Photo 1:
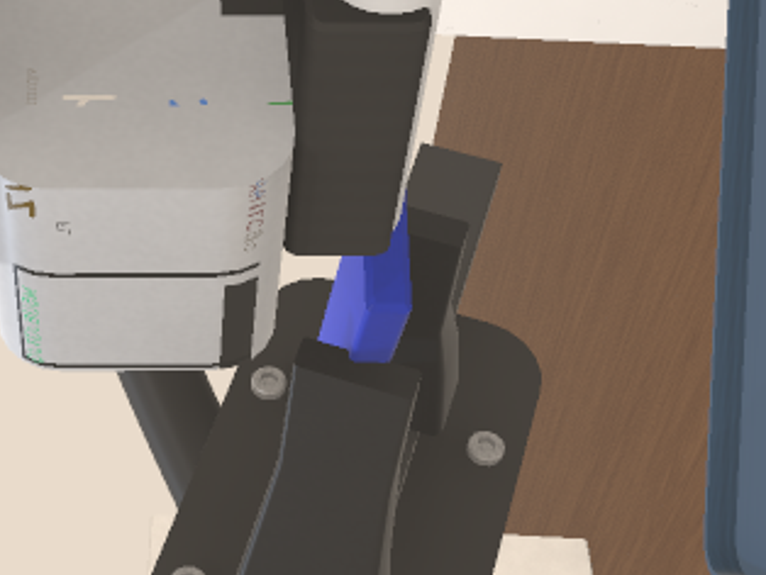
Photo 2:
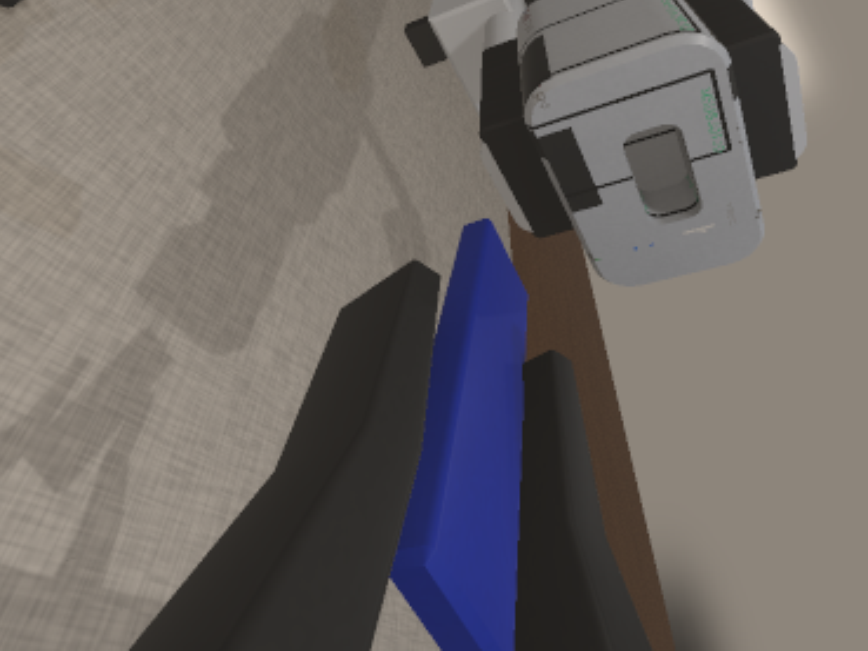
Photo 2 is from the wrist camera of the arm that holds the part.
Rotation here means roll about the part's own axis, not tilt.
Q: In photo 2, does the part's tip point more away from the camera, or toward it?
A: Away
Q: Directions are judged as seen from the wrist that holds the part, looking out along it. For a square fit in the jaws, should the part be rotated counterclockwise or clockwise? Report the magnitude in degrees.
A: 20 deg counterclockwise
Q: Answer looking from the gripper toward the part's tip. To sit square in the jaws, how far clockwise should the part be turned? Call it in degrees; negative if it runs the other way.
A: -20
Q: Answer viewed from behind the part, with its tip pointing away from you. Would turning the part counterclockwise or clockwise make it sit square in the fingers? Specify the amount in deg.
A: 20 deg counterclockwise
